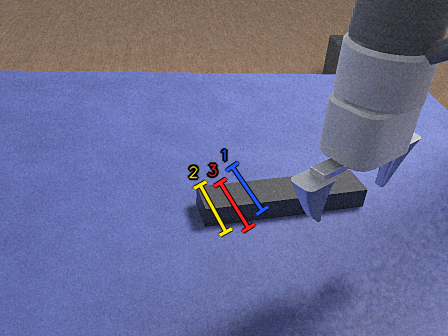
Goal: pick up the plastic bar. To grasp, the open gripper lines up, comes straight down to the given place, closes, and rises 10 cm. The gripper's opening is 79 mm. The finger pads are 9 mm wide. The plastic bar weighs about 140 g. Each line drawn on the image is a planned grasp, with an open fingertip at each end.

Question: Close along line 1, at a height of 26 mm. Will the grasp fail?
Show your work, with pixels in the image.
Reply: Open fingertips: (232, 166) and (262, 210)
Way in: clear.
Between the pads: nothing. They close 4 mm short of it.
Answer: Yes.
